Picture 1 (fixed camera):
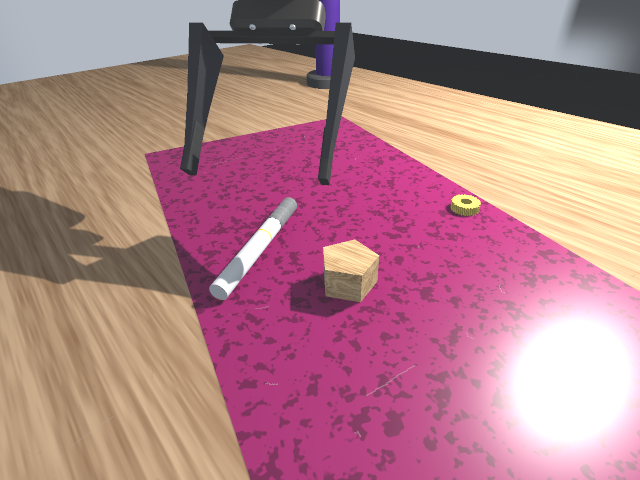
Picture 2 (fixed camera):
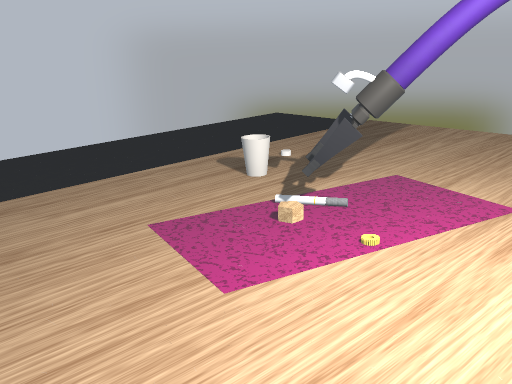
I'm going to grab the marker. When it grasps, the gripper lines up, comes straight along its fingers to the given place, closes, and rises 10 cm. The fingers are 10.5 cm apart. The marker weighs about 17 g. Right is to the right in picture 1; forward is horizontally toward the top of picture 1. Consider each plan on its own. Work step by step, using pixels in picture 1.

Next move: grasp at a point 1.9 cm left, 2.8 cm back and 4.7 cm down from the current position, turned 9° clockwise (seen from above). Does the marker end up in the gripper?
Open fingertips: (178, 234) and (292, 260)
Their height above the table: 3.0 cm
Way in: clear.
Between the pads: nothing. They close 1.4 cm to the side of it.
Answer: No

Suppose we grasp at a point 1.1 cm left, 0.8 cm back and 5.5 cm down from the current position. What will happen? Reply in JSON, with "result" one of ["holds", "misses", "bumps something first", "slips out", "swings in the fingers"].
Open fingertips: (191, 233) and (307, 245)
Their height above the table: 2.3 cm
Way in: clear.
Between the pads: nothing. They close 0.4 cm short of it.
Answer: {"result": "misses"}

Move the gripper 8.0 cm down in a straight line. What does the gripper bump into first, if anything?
Path of the gripper's tip: (254, 177) to (264, 256)
Height above the table: 7.8 cm to -0.2 cm
After 7.3 cm, a finger hits the table at (329, 257).
Answer: The table

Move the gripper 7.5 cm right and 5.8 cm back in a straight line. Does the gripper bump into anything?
Path of the gripper's tip: (254, 177) to (354, 214)
Height above the table: 7.8 cm to 7.8 cm
Nothing is in the way.
Answer: No
